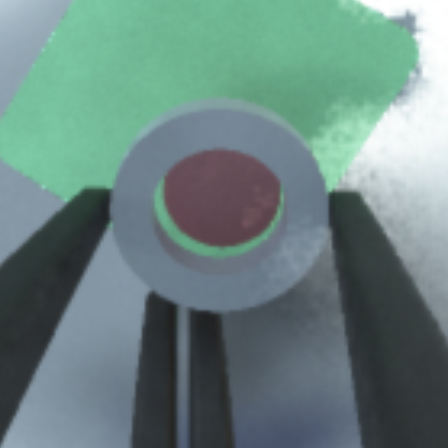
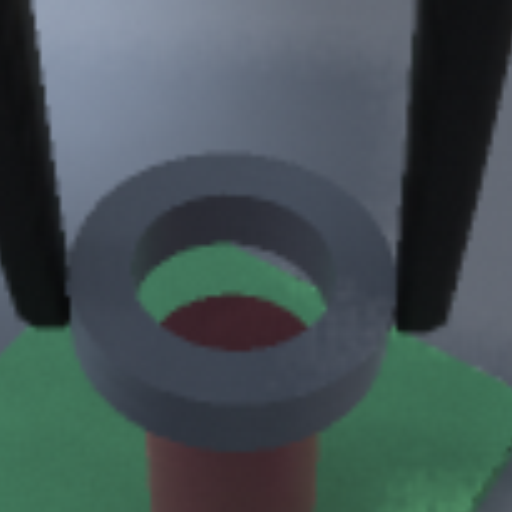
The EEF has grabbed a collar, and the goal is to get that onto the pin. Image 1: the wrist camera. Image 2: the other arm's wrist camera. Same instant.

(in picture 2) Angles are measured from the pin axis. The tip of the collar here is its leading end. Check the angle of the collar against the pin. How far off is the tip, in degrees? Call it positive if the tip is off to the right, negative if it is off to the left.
-3°
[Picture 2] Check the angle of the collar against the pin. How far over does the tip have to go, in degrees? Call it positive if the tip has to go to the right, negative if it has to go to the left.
+3°
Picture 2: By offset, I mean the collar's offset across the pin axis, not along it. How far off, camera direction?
1.1 mm too far from the camera.
